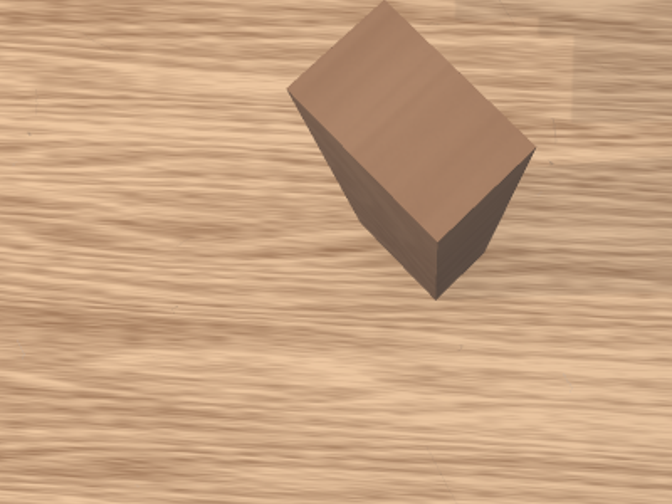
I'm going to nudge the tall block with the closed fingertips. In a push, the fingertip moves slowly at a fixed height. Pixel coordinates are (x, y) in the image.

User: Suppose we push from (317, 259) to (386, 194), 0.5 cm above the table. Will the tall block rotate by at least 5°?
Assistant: Yes
